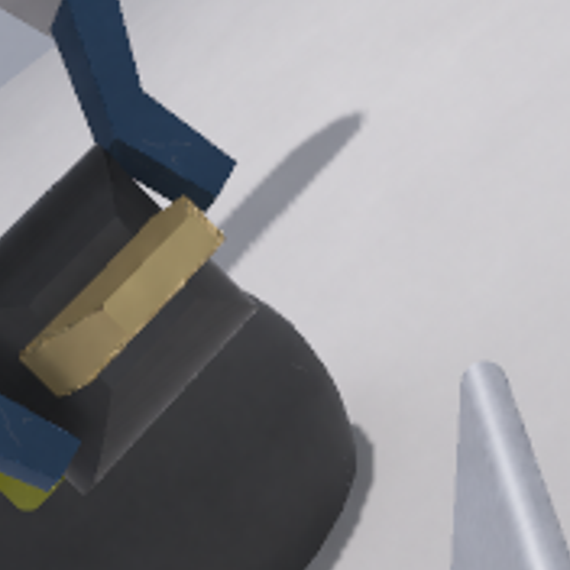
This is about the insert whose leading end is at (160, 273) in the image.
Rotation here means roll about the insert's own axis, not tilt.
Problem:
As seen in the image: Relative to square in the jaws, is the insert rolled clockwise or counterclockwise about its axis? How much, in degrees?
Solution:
14 degrees clockwise
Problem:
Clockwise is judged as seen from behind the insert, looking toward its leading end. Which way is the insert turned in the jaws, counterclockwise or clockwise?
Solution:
counterclockwise
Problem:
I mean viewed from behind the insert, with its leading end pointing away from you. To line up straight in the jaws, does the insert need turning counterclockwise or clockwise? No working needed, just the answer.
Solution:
clockwise
